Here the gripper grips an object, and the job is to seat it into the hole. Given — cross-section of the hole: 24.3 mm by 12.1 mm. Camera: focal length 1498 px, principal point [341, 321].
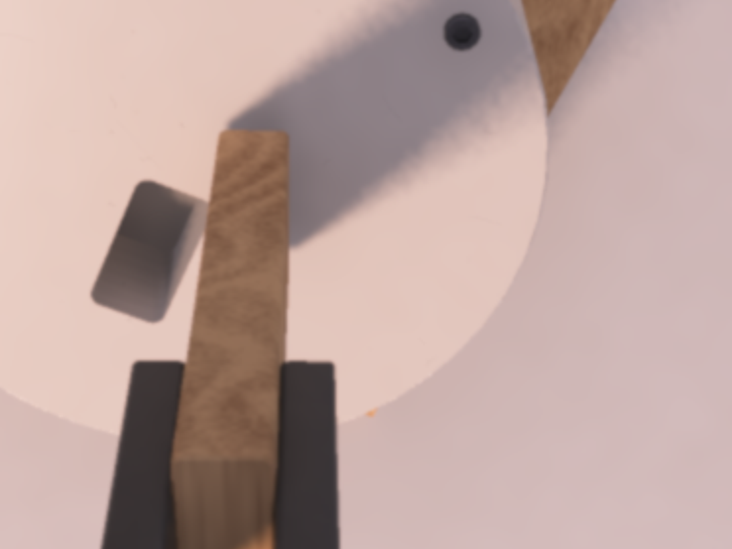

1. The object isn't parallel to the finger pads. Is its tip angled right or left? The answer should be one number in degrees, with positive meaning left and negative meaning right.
0
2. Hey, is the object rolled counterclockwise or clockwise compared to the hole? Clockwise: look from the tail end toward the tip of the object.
Counterclockwise
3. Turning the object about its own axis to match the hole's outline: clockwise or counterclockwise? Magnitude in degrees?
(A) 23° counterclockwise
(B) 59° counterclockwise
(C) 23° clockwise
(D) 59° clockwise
C
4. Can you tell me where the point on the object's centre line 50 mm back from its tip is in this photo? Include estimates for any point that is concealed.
[238, 391]
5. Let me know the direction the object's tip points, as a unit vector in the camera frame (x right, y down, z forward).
[-0.01, -0.52, 0.85]
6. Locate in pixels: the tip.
[254, 199]
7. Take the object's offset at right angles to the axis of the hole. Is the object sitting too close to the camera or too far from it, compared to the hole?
Too close
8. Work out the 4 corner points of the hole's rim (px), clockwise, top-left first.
[139, 175], [216, 204], [160, 326], [86, 300]
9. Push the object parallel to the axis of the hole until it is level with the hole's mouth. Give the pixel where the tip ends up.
[255, 191]
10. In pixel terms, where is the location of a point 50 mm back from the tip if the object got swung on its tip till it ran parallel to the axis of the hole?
[235, 412]
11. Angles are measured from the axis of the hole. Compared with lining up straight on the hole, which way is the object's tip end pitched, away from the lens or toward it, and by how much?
Away from the lens, 4°
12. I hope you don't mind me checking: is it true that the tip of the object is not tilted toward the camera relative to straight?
Yes
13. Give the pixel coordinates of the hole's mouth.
[150, 253]
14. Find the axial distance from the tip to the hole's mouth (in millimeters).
2.3 mm
